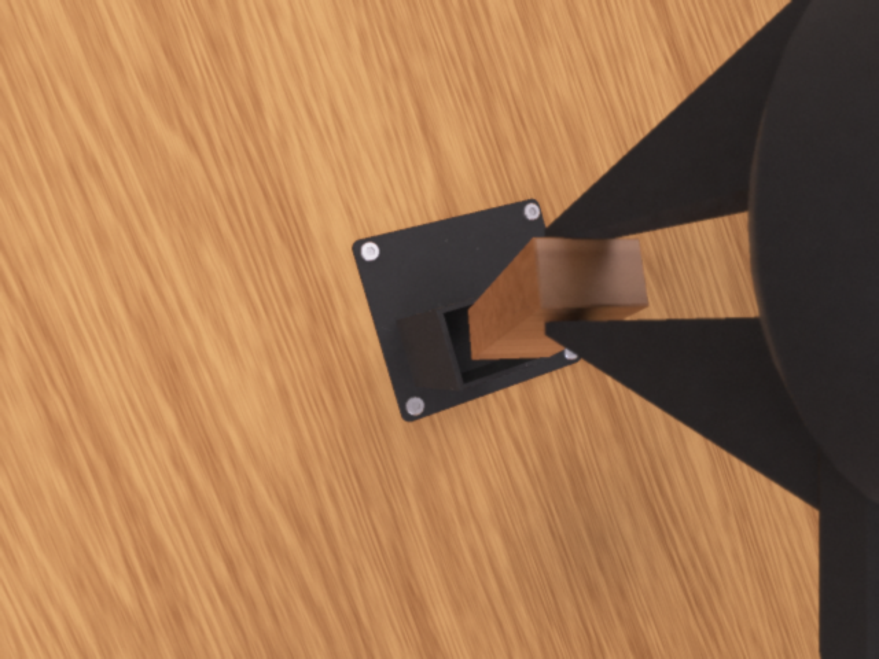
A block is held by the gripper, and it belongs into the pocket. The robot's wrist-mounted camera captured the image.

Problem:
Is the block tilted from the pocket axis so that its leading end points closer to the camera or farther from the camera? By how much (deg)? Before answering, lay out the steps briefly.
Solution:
Leading end at [508, 334]
50 mm back along its center line: [577, 282]
If it were straight, that would be at [613, 321]
The difference has a component of 27.5 px closer to the camera
At about 4.04 px/mm, that's 27.5 / 4.04 = 6.8 mm
Its rear end leans asin(6.8 / 50) = 8° that way, so its leading end points farther from the camera
=> Farther, 8°
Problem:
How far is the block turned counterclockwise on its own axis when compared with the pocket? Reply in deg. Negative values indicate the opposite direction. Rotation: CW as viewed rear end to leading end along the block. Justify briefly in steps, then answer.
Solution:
Across its leading end, its midline runs from [506, 311] to [510, 356]
Matched to the pocket, that would run from [500, 312] to [516, 355]
So it's rolled about 16° clockwise
=> -16
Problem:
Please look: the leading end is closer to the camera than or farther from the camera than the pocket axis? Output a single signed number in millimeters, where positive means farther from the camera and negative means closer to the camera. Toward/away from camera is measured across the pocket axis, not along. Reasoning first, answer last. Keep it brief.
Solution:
Leading end at [508, 334], pocket at [497, 334]
Gap along the axis ≈ 9.8 mm
Pushed straight in, it lands at [493, 335]
Its miss has a component of 4.2 px closer to the camera
Scale that way ≈ 2.96 px/mm
Offset = 4.2 / 2.96 = 1.4 mm
=> -1.4
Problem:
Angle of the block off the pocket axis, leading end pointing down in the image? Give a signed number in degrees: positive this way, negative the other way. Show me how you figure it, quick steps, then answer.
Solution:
Leading end at [508, 334]
50 mm back along its center line: [577, 282]
If it were straight, that would be at [613, 321]
The difference has a component of 43.1 px up in the image
At about 4.75 px/mm, that's 43.1 / 4.75 = 9.1 mm
Its rear end leans asin(9.1 / 50) = 10° that way, so its leading end points down in the image
=> 10
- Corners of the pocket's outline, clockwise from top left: [442, 313], [530, 287], [549, 354], [463, 384]
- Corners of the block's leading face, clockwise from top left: [469, 312], [541, 310], [546, 355], [473, 358]
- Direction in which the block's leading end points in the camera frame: [-0.18, 0.22, 0.96]
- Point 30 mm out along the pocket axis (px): [547, 328]
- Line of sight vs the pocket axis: 26°
